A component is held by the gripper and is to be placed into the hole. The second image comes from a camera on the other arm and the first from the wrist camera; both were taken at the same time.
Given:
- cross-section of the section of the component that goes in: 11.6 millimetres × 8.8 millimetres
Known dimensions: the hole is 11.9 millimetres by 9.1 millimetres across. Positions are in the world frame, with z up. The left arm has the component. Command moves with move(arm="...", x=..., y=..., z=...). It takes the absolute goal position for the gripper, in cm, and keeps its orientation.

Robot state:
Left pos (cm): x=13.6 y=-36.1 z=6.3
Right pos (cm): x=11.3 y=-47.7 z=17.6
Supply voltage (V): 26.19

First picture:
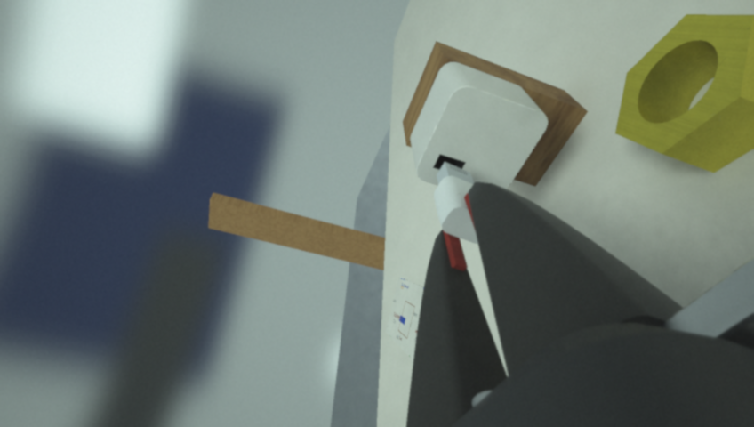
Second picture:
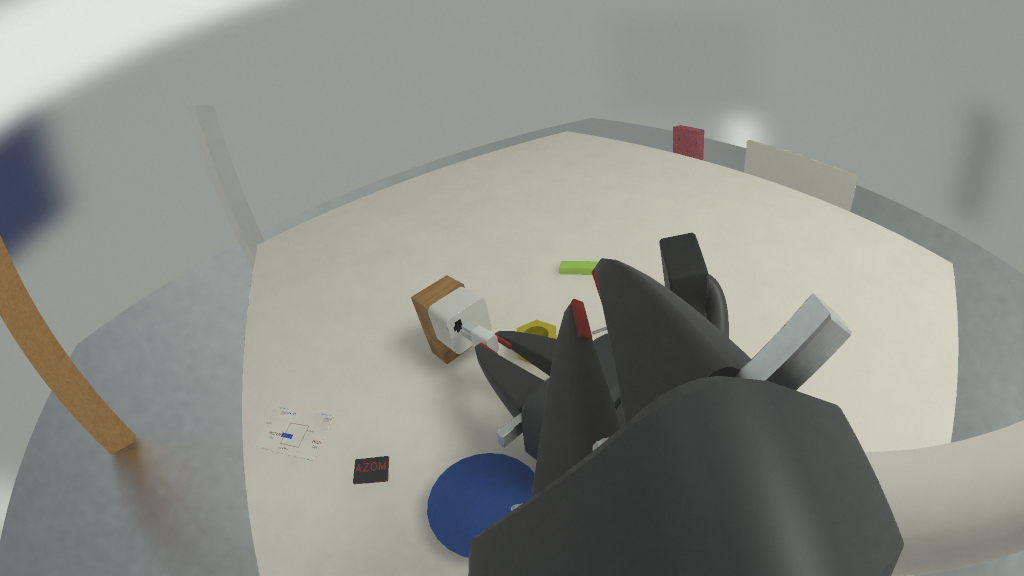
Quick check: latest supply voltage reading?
26.19 V
